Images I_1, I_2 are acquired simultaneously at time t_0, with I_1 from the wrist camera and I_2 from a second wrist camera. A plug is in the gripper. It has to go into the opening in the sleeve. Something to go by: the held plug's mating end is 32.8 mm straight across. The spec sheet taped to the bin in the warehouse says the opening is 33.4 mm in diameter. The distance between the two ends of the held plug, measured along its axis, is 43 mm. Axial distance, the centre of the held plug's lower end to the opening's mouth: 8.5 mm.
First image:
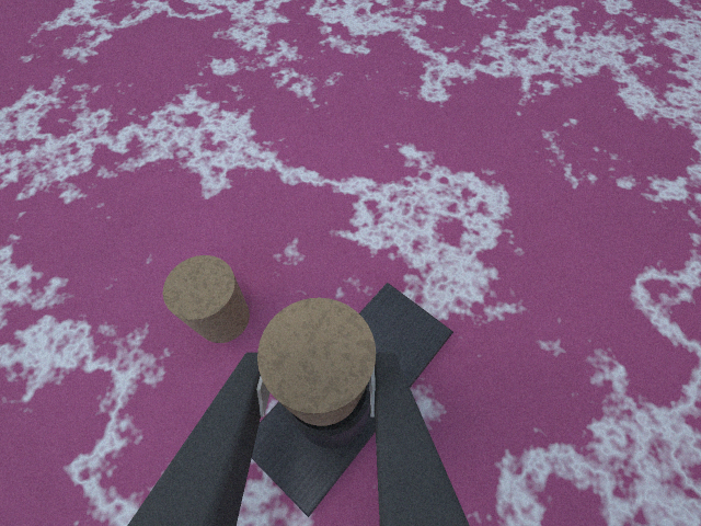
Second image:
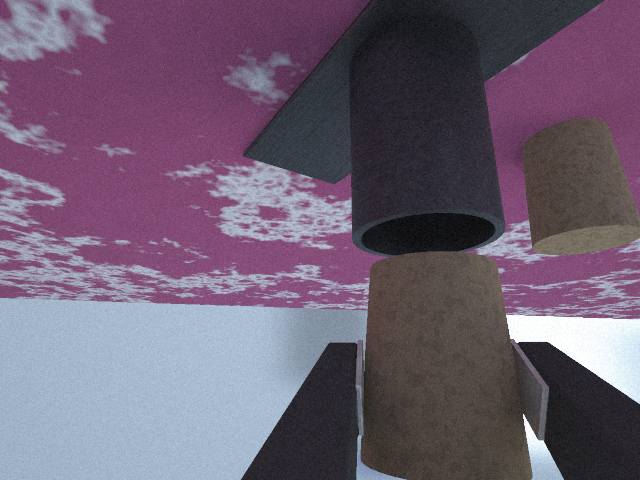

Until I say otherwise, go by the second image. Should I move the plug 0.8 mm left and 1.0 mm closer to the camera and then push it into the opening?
Not yet. That move goes the wrong way. Shift the plug 0.8 mm left and 1.0 mm farther from the camera. Then slide it straight in.
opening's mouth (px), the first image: (325, 386)
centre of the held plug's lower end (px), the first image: (322, 384)
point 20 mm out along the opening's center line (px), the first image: (322, 374)
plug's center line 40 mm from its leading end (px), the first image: (317, 354)
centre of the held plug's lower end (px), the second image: (431, 268)
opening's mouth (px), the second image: (425, 238)
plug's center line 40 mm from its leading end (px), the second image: (440, 447)
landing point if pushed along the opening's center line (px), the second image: (428, 236)
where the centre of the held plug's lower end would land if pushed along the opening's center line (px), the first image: (324, 389)
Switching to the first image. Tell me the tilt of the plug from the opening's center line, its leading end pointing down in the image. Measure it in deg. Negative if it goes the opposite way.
0
